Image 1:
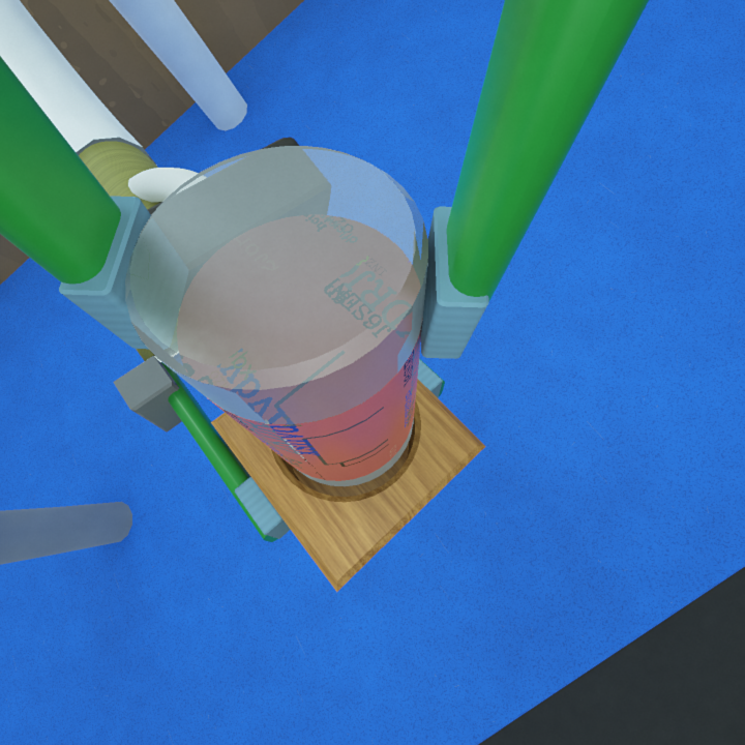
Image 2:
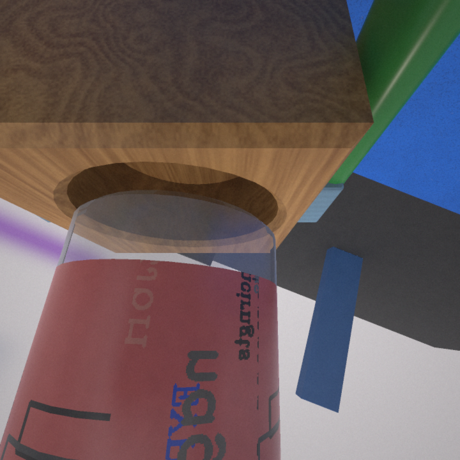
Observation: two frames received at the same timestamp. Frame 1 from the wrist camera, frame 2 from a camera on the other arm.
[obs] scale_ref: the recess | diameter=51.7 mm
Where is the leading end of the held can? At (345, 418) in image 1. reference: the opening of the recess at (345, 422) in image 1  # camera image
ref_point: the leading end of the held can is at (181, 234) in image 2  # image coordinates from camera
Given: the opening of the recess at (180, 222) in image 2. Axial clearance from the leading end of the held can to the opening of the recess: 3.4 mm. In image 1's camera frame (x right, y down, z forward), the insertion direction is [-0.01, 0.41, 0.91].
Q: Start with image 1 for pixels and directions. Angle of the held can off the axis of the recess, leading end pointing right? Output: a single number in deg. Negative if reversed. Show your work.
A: Leading end at (345, 418)
50 mm back along its center line: (318, 353)
If it were straight, that would be at (334, 356)
The difference has a component of 14.8 px left
At about 4.16 px/mm, that's 14.8 / 4.16 = 3.6 mm
Its tail end leans asin(3.6 / 50) = 4° that way, so its leading end points right
So: 4
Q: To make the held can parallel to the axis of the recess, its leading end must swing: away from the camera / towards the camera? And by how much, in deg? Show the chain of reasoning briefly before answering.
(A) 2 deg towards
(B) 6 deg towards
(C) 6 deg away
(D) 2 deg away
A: Leading end at (345, 418)
50 mm back along its center line: (318, 353)
If it were straight, that would be at (334, 356)
The difference has a component of 5.6 px away from the camera
At about 3.68 px/mm, that's 5.6 / 3.68 = 1.5 mm
Its tail end leans asin(1.5 / 50) = 2° that way, so its leading end points towards the camera
So: D
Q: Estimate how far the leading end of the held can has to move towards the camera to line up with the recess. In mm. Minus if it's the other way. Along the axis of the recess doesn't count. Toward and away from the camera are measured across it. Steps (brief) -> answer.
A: Image 1: leading end at (345, 418), recess at (345, 422)
Image 2: leading end at (181, 234), recess at (180, 222)
Let g be the gap along the axis, d the offset away from image 1's camera, and s the offset to the right in image 1
s ≈ 0.5 mm
In image 1 it looks 1.5 mm out along the axis: 0.29 g + 0.96 d - 0.01 s = 1.5
In image 2 it looks 3.1 mm out along the axis: 0.94 g - 0.32 d + 0.1 s = 3.1
Solving: g = 3.4 mm, d = 0.5 mm
So: 0.5
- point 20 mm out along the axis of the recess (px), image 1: (341, 404)
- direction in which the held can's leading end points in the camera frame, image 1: [0.06, 0.42, 0.91]
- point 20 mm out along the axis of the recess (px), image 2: (175, 299)
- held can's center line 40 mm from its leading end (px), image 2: (157, 419)
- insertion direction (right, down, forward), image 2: [0.00, -0.95, 0.31]
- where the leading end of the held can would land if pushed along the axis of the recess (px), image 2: (182, 221)
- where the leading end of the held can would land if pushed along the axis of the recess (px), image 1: (346, 421)
